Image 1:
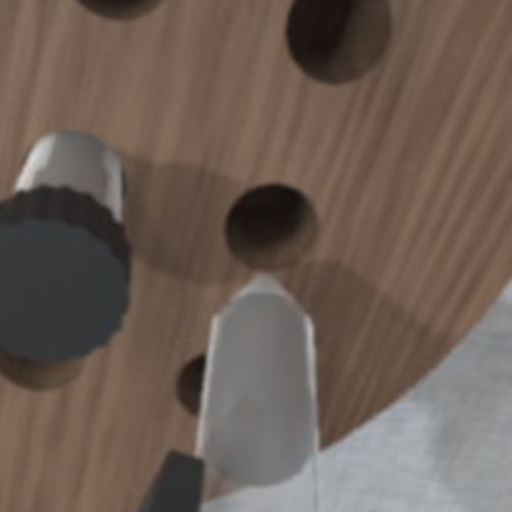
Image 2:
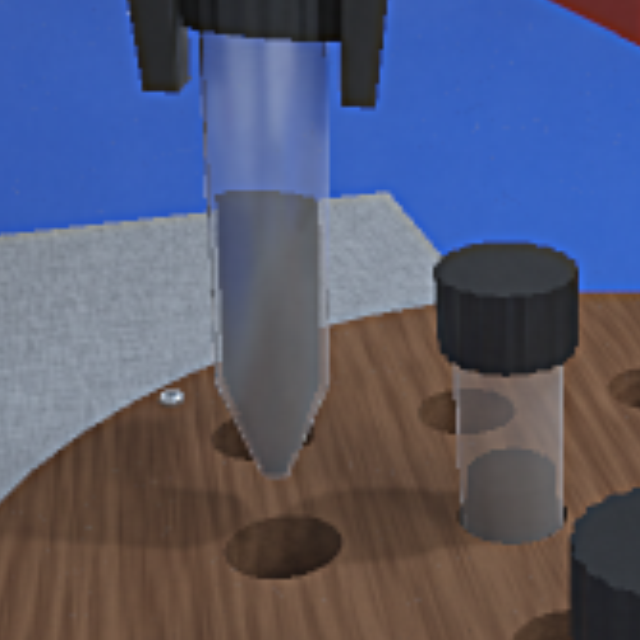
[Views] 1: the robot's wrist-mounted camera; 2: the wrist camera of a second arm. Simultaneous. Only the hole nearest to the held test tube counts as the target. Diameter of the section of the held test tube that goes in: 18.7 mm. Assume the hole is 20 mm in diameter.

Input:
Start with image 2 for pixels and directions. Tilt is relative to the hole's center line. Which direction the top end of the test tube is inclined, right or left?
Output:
It is inclined to the right.

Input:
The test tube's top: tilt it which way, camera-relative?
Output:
Toward the camera.

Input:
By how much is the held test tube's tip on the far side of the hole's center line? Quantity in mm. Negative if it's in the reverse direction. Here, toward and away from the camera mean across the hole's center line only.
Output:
8

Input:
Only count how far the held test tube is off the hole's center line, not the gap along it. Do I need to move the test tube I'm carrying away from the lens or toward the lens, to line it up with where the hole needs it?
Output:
I need to move it toward the lens.
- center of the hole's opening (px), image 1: x=271, y=229
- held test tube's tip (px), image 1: x=264, y=283
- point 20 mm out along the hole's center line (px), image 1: x=286, y=271
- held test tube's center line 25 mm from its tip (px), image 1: x=261, y=361
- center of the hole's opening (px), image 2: x=284, y=546
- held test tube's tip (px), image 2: x=274, y=474
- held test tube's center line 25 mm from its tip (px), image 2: x=271, y=335
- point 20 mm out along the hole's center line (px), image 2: x=268, y=446
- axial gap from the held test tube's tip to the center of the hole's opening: 10 mm
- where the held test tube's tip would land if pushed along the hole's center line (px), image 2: x=282, y=521
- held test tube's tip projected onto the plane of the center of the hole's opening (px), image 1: x=258, y=262
